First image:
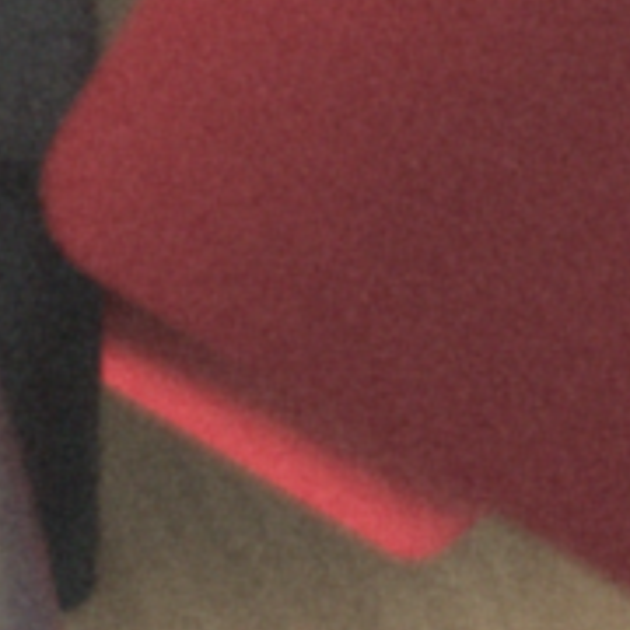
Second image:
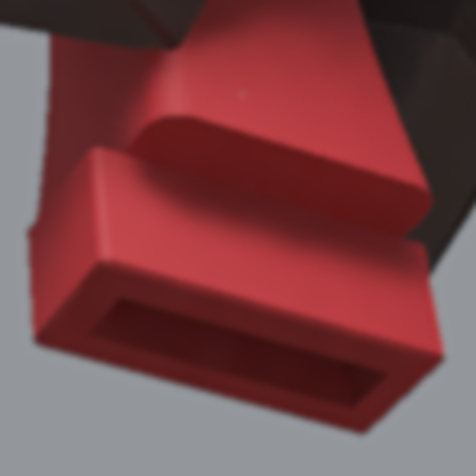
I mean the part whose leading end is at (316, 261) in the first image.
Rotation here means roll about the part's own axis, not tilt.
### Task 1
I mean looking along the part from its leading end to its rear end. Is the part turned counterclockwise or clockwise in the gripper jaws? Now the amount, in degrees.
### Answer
31° counterclockwise
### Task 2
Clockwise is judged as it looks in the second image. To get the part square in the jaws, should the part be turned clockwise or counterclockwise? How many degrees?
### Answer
31° clockwise
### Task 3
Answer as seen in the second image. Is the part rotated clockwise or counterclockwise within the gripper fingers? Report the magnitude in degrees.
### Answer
31° counterclockwise
